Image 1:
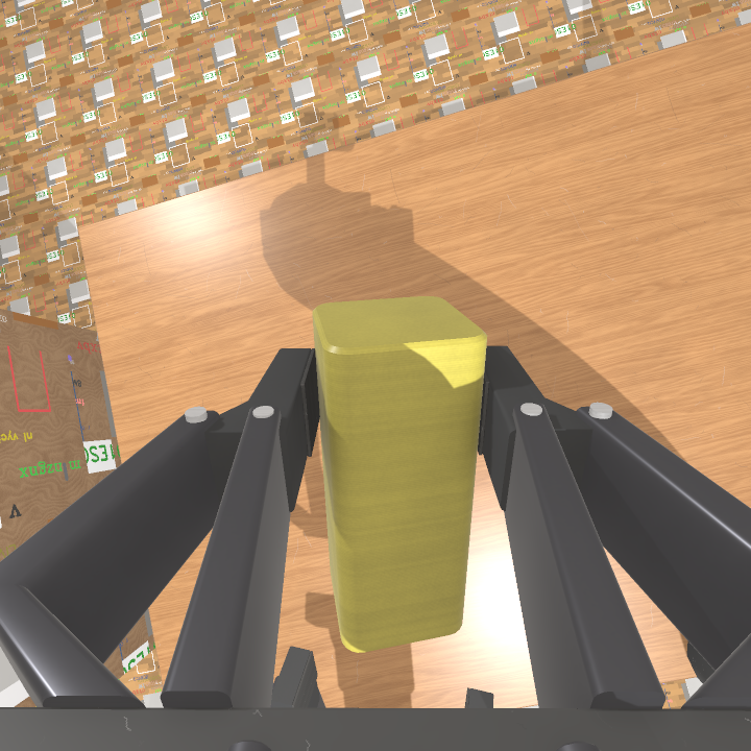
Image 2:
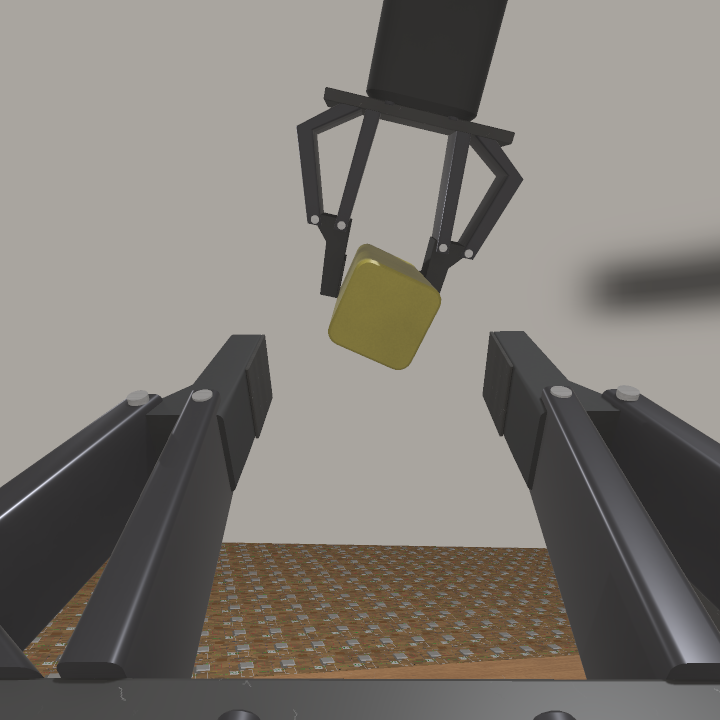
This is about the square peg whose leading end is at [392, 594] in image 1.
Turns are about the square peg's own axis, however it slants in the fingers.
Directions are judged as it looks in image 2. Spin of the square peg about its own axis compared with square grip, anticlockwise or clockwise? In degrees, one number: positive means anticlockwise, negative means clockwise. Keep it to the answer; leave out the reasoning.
-13
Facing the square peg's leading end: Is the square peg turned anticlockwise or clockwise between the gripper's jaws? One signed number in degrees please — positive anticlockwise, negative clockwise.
-13
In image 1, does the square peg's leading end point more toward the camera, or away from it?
Away
